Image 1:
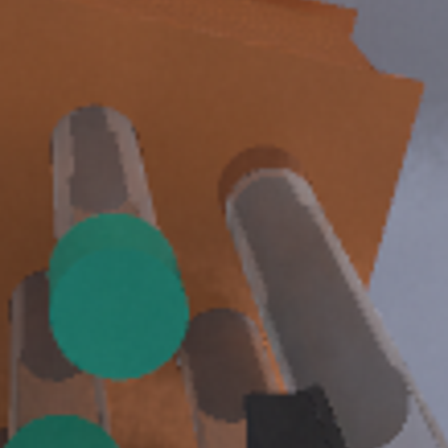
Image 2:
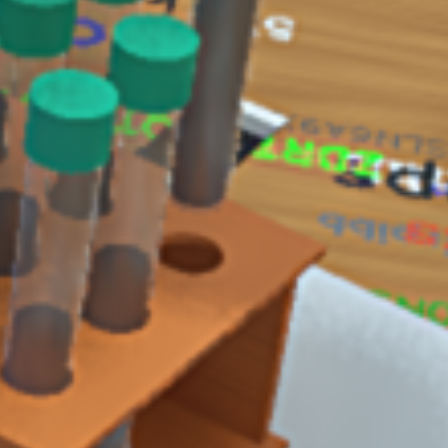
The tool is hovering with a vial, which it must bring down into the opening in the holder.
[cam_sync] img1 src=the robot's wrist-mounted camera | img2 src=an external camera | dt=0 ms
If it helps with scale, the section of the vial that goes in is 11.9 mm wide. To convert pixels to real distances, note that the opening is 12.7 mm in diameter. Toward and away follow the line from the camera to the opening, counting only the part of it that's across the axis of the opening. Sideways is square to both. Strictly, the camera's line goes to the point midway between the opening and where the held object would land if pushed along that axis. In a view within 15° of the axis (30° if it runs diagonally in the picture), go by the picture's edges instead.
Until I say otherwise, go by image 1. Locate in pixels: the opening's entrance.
[264, 190]
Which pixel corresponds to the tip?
[270, 209]
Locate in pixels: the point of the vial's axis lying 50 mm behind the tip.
[343, 374]
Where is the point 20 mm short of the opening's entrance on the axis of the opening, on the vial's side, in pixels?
[287, 241]
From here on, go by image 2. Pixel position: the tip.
[195, 196]
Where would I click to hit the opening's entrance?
[188, 253]
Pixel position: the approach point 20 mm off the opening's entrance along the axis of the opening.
[203, 161]
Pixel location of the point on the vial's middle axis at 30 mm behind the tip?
[218, 54]
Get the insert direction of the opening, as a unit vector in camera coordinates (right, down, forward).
[-0.08, 0.79, 0.60]
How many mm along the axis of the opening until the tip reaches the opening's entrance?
11.4 mm
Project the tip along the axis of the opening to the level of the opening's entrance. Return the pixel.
[186, 248]
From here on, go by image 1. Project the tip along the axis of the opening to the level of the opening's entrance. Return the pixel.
[258, 181]
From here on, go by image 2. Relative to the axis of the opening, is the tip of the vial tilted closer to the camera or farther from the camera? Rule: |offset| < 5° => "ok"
ok
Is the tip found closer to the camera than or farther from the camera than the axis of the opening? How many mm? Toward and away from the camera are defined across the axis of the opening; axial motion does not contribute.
farther, 1.4 mm
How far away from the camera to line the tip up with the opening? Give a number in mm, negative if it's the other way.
-1.4
